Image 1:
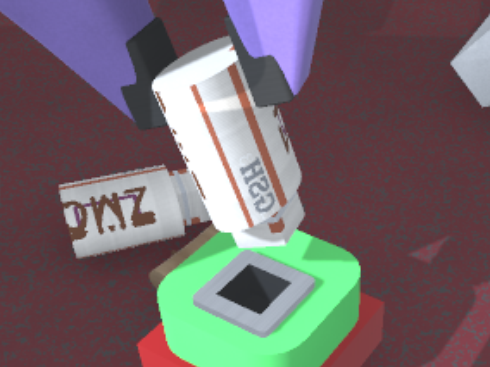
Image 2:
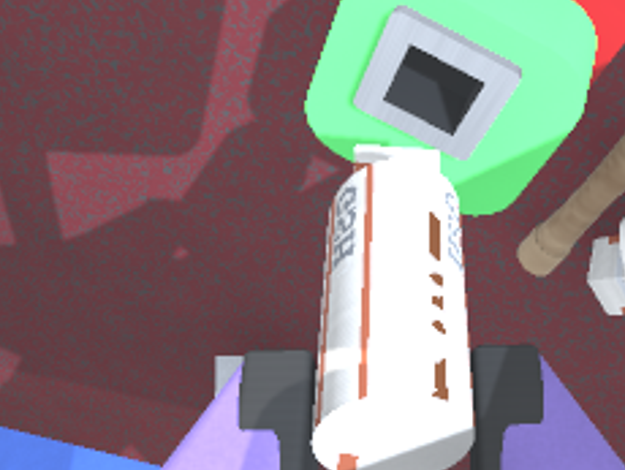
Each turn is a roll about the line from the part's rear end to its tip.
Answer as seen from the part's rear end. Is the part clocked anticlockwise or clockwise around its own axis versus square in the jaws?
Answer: clockwise

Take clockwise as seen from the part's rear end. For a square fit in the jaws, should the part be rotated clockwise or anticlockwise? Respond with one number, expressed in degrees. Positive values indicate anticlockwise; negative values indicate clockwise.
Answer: 7

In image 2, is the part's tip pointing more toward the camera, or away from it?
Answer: away

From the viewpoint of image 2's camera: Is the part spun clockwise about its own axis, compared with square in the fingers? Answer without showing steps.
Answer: yes
